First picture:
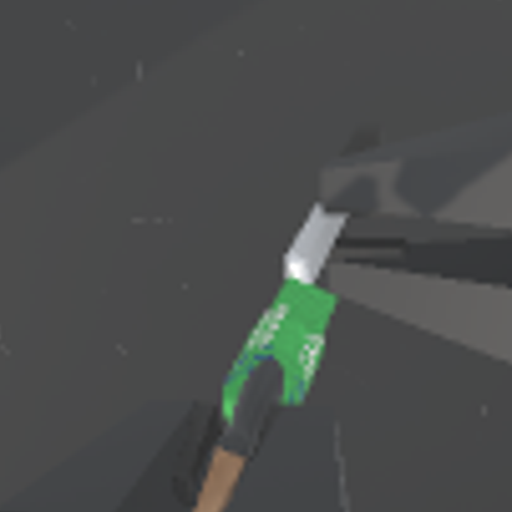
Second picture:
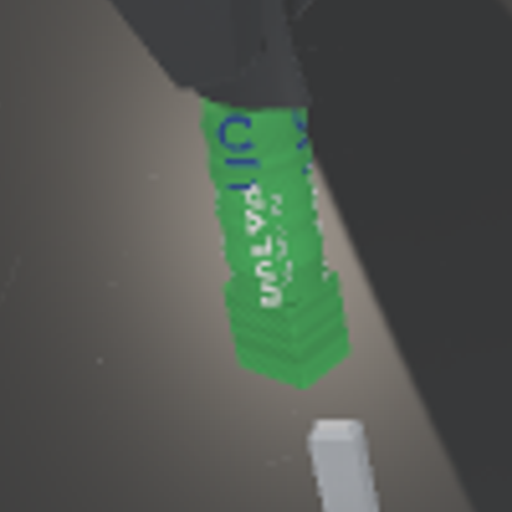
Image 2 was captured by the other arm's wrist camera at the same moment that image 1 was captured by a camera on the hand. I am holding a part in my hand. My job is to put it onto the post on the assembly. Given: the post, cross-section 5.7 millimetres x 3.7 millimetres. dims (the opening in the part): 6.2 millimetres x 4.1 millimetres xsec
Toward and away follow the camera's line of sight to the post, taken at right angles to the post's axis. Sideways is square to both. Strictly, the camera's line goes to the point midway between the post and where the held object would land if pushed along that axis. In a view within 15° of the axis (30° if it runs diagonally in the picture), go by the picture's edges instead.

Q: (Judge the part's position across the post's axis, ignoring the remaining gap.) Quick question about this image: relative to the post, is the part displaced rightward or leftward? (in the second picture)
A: It's displaced leftward.
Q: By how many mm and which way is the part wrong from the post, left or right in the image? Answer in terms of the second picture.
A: 2.9 mm left
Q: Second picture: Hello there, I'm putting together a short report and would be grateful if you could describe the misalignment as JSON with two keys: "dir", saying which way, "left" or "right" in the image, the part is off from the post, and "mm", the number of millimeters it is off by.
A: {"dir": "left", "mm": 2.9}
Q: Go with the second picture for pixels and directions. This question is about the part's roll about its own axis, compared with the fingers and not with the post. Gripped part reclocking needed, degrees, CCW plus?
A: +25°
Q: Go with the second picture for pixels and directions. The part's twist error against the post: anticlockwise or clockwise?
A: The twist error is clockwise.
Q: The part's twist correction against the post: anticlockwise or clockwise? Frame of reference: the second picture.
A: The twist correction is anticlockwise.
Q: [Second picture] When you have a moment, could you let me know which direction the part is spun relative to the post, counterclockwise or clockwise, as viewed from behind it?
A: Clockwise
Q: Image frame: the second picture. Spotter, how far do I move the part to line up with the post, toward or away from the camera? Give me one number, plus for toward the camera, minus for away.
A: -2.2 mm
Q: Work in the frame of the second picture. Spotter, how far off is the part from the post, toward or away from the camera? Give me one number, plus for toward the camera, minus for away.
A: +2.2 mm
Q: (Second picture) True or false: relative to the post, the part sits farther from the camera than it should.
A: False
